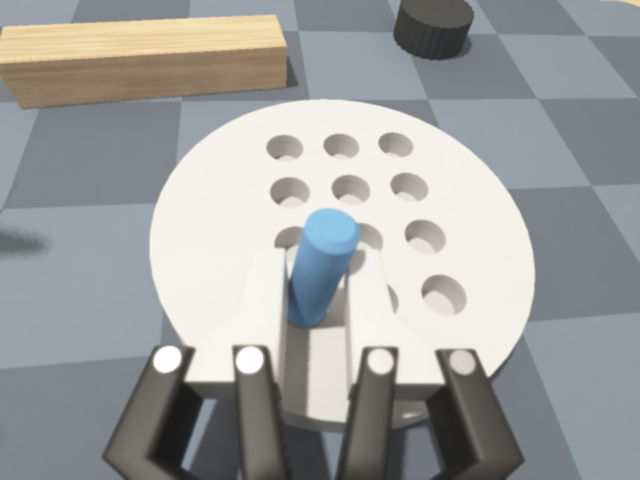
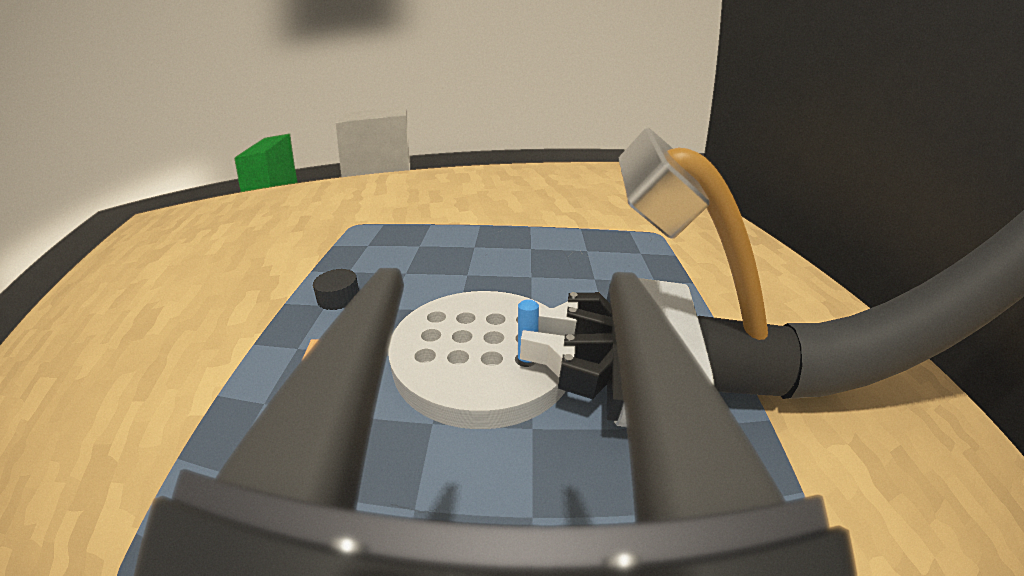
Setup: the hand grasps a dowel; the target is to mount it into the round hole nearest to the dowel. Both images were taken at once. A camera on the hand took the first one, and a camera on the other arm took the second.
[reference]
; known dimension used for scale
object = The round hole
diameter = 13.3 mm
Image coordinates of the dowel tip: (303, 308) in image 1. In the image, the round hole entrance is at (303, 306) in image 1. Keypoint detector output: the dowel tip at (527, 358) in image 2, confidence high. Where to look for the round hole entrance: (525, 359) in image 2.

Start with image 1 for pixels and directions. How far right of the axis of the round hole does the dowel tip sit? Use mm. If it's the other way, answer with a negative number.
+0.2

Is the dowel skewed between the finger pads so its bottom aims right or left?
Left

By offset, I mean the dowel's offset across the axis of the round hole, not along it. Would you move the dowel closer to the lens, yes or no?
No

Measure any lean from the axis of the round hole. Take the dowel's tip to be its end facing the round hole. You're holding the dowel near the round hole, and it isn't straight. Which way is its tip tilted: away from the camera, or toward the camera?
toward

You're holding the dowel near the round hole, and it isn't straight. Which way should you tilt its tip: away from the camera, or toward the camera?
away

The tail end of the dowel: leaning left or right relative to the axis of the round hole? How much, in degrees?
Right, 6.2°

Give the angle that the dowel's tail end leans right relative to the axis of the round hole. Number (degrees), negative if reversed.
+6.2

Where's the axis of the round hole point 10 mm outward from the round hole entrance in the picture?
(305, 289)

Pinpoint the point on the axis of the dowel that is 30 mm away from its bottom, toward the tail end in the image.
(327, 245)

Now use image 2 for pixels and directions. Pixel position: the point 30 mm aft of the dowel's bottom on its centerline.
(528, 314)

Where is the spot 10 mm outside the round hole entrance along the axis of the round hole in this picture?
(526, 346)

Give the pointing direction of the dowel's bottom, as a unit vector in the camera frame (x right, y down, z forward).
[0.00, 0.90, 0.43]

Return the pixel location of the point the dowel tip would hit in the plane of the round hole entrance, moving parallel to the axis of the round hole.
(527, 359)

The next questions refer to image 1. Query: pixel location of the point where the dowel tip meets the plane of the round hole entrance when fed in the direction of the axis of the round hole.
(303, 309)

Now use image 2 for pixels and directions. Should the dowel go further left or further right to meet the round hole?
left

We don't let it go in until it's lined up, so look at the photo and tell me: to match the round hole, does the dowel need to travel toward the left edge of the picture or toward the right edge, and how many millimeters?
Toward the left edge, 1.1 mm
